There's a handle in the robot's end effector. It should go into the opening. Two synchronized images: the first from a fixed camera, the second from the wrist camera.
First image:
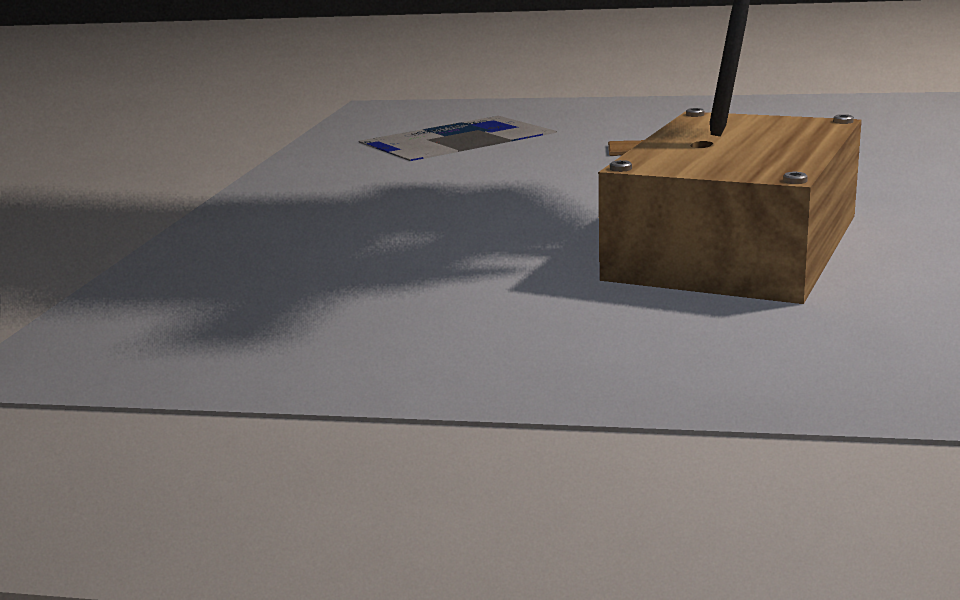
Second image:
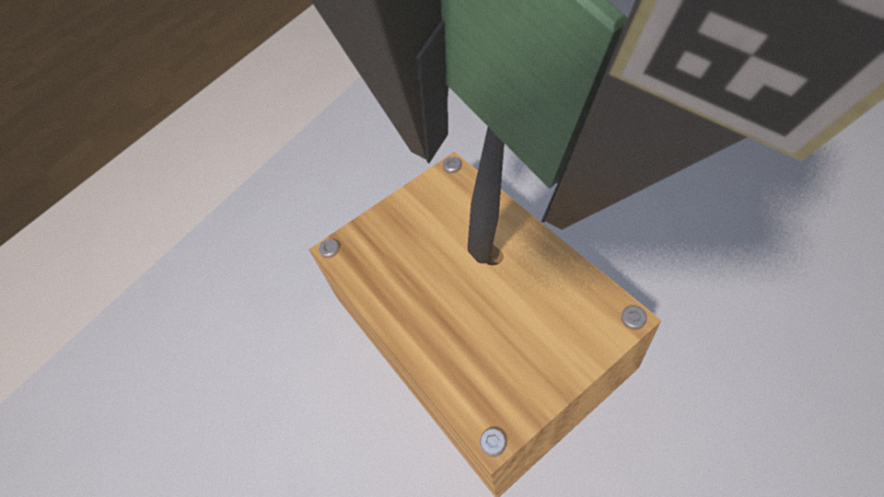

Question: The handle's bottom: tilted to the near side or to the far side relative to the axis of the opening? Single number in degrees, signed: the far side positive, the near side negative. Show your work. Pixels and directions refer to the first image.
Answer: If it were straight, the handle would be seen about 77° from end-on
It's seen about 92° from end-on
Its tail end leans 92 - 77 = 15° to the far side, so its bottom points to the near side
=> -15
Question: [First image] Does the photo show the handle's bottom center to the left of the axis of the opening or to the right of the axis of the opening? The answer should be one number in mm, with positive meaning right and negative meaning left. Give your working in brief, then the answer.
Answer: Bottom at [715, 135], opening at [701, 144]
Gap along the axis ≈ 3.3 mm
Pushed straight in, it lands at [715, 145]
Its miss has a component of 13.6 px right
Scale that way ≈ 3.02 px/mm
Offset = 13.6 / 3.02 = 4.5 mm
=> +4.5
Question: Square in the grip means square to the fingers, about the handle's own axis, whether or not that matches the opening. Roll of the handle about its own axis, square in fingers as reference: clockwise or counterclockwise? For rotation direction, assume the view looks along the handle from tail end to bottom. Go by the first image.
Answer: Clockwise
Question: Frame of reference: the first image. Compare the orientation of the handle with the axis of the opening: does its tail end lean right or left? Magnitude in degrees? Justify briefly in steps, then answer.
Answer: Bottom at [715, 135]
30 mm back along its center line: [733, 45]
If it were straight, that would be at [718, 44]
The difference has a component of 15.5 px right
At about 3.11 px/mm, that's 15.5 / 3.11 = 5.0 mm
Its tail end leans asin(5.0 / 30) = 10° that way, so its bottom points left
=> 10° right
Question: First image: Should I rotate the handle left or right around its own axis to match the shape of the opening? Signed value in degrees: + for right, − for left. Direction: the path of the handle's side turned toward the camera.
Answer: 0
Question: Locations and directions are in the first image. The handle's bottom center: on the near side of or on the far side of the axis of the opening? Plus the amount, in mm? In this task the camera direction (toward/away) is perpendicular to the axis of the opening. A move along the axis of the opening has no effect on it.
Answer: 1.1 mm to the near side
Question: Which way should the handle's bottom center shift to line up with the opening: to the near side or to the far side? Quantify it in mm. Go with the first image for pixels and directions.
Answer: 1.1 mm to the far side
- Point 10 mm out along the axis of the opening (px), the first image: [702, 115]
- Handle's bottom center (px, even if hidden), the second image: [477, 256]
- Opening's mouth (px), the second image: [489, 253]
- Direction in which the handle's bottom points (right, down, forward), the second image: [0.02, 0.31, 0.95]
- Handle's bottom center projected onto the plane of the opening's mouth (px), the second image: [478, 261]
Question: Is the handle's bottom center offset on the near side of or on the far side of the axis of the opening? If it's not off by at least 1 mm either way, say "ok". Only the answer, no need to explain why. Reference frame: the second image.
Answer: Near side
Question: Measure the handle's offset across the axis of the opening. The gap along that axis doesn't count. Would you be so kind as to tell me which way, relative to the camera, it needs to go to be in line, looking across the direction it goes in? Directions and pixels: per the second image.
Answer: Away from the camera
